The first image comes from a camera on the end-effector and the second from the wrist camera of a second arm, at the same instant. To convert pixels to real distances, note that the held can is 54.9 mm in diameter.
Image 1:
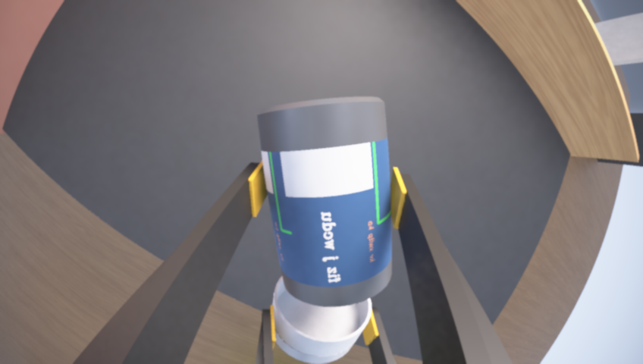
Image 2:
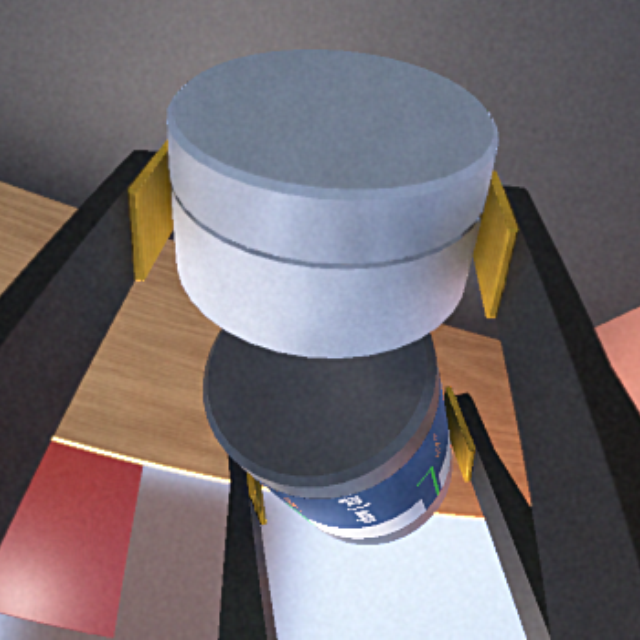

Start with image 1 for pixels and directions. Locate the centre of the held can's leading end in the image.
[337, 276]
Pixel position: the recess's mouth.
[324, 298]
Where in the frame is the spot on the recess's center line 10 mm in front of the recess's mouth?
[327, 288]
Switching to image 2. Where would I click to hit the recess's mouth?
[322, 252]
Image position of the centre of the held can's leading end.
[313, 367]
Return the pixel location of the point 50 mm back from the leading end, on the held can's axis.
[353, 436]
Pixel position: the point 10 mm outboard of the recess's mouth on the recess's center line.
[319, 289]
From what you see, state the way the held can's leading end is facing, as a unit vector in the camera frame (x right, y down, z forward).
[-0.22, -0.62, -0.75]
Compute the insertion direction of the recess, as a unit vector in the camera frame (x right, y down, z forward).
[0.06, -0.84, -0.54]
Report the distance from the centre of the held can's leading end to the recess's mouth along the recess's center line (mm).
28.3 mm
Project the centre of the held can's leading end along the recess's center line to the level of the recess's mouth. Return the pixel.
[321, 270]
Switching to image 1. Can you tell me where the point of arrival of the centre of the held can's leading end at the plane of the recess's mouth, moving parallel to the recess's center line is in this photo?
[325, 306]
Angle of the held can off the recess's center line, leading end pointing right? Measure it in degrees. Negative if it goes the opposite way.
21.5
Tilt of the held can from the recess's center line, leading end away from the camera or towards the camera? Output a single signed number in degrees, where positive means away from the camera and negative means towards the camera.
-10.9
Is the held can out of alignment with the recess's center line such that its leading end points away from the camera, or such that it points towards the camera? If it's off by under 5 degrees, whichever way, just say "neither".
Towards
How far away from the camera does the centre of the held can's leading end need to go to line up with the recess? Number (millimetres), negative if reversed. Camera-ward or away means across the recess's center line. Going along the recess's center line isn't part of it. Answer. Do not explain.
5.5
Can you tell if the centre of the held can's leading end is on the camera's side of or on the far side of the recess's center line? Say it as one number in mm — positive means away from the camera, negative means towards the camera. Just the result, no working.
-5.5
